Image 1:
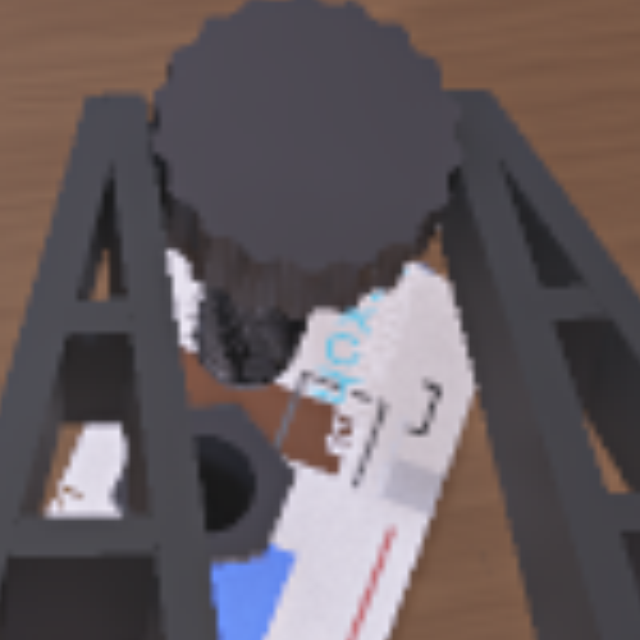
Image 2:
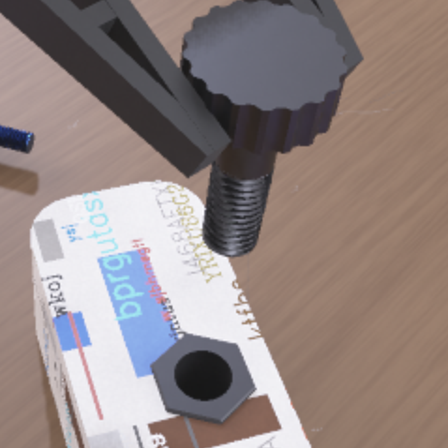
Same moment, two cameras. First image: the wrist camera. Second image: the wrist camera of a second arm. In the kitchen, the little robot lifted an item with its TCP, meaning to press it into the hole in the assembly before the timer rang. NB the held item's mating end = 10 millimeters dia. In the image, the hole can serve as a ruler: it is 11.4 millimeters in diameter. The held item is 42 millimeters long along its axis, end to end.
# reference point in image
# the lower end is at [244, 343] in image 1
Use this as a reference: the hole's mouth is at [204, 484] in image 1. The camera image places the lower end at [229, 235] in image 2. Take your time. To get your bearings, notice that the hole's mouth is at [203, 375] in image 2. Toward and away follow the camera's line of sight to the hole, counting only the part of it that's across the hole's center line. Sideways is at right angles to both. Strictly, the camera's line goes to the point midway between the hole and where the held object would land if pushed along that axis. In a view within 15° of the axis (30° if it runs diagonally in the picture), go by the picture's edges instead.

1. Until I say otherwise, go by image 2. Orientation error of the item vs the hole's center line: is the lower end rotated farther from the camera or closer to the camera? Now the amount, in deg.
1° farther

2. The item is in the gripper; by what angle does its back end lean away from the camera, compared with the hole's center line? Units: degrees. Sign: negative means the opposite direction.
-1

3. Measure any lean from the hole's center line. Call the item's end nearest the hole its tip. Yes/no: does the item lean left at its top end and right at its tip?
no

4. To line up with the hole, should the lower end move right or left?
left

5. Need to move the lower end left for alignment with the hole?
yes
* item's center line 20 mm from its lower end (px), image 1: [272, 251]
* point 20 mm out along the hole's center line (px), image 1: [228, 426]
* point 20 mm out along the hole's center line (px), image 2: [210, 313]
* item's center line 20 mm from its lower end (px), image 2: [244, 155]
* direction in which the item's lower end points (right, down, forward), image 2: [-0.07, 0.72, 0.69]
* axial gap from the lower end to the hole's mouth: 41.9 mm
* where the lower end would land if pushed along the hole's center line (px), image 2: [211, 374]
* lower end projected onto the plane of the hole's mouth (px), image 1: [192, 476]

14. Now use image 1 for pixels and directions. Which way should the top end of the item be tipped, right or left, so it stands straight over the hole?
It should be tipped right.

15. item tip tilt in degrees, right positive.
2
